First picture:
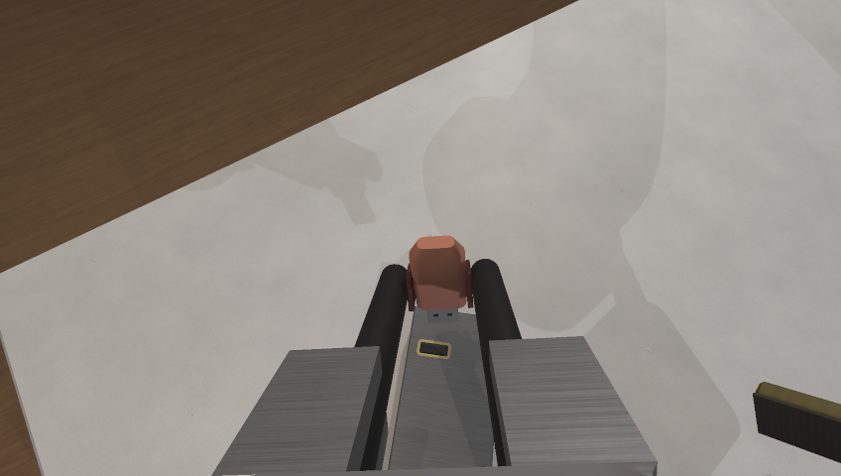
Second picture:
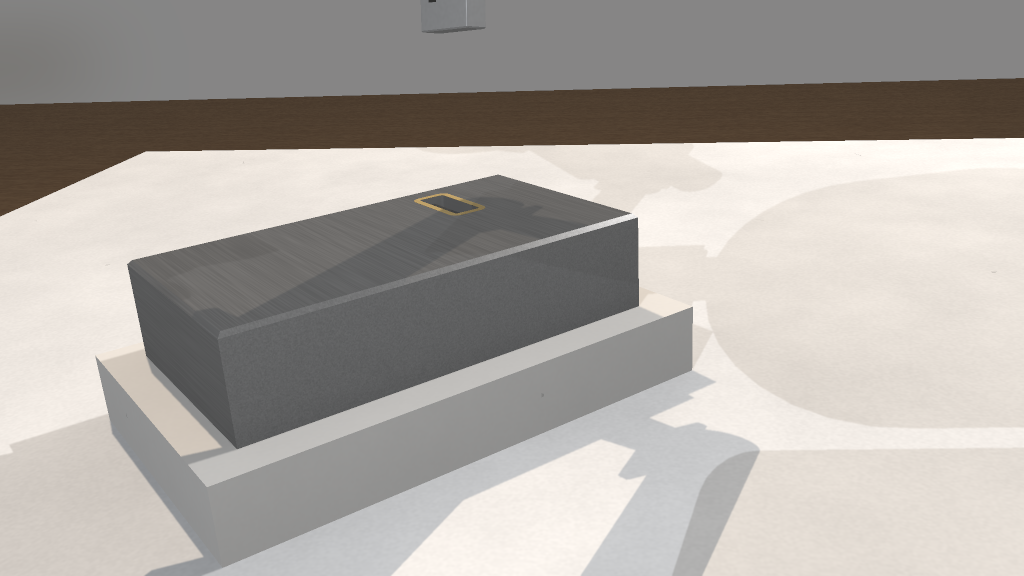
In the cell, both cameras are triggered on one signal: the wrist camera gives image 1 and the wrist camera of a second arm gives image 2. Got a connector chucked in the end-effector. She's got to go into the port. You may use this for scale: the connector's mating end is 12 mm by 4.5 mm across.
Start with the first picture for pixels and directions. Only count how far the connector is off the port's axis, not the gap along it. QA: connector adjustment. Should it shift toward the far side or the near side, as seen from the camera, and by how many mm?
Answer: Near side, 2 mm
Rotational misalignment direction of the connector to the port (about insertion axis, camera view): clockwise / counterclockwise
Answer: counterclockwise
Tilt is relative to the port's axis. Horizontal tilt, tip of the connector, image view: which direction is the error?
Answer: Right
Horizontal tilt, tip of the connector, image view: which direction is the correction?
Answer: Left
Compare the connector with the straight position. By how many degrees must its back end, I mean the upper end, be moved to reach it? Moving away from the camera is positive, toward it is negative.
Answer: -8°
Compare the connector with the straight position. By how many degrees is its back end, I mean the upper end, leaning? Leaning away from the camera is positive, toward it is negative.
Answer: +8°
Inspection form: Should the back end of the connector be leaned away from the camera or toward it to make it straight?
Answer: The back end should be leaned 8° toward the camera.
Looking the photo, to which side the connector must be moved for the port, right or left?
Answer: Left
